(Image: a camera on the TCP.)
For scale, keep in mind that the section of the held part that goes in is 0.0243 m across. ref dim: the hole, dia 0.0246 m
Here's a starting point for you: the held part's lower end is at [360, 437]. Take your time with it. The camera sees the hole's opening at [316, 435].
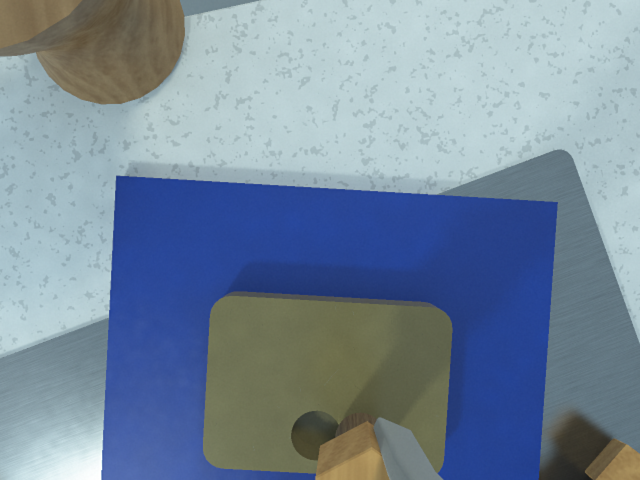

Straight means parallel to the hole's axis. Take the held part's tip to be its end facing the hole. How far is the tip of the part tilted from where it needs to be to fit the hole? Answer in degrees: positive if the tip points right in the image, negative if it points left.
+3°
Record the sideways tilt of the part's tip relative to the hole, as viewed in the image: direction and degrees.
Right, 3°
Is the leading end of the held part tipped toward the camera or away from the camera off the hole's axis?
Away
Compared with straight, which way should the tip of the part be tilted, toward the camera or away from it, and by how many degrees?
Toward the camera, 9°
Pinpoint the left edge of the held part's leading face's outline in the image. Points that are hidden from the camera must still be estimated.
[339, 439]
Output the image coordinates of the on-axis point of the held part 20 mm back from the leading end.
[362, 456]
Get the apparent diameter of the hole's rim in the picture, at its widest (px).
50
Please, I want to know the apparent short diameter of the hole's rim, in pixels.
49
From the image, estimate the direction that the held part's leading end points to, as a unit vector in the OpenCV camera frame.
[0.06, 0.13, 0.99]
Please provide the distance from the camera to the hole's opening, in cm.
20.5 cm
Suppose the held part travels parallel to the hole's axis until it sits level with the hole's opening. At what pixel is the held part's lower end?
[359, 433]
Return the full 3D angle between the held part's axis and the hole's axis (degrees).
9
